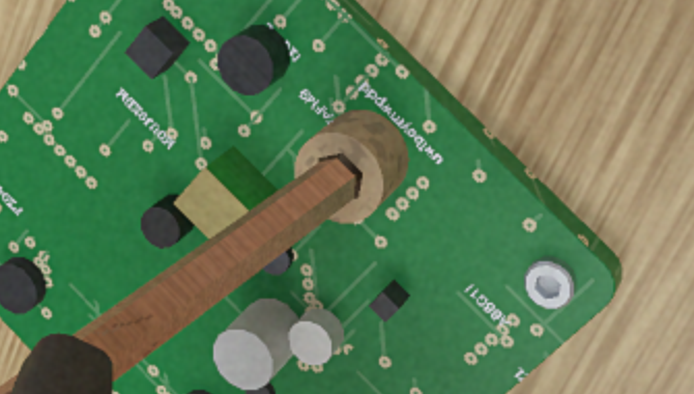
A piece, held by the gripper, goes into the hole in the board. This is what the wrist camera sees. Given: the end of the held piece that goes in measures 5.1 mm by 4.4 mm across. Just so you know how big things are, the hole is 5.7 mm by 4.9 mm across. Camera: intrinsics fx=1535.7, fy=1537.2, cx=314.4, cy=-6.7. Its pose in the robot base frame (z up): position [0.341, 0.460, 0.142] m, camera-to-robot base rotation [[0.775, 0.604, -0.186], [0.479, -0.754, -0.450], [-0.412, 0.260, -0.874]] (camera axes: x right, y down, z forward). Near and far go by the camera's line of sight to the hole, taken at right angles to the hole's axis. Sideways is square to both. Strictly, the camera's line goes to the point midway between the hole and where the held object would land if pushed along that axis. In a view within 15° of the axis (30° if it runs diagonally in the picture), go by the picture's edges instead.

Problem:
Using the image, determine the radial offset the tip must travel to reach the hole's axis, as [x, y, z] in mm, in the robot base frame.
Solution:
[-0.3, -1.2, 0.0]

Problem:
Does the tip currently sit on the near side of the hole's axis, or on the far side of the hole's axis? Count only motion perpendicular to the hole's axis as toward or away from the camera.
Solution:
Near side
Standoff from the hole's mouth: 2 mm

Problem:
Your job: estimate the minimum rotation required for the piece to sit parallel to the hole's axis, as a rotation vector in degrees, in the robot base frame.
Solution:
[-8, 6, 0]
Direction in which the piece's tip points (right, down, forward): [0.56, -0.30, 0.77]

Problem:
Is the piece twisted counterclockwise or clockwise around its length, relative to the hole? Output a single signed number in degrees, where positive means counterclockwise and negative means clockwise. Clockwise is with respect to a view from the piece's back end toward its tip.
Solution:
4

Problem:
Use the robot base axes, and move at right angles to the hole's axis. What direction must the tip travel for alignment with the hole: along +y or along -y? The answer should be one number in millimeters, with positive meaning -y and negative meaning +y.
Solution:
1
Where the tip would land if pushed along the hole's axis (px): [346, 171]

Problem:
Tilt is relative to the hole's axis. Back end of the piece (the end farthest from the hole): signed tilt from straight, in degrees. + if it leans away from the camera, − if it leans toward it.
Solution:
9°
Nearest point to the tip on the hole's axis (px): [329, 186]
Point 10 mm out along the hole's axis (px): [296, 216]
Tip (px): [337, 179]
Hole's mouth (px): [338, 178]
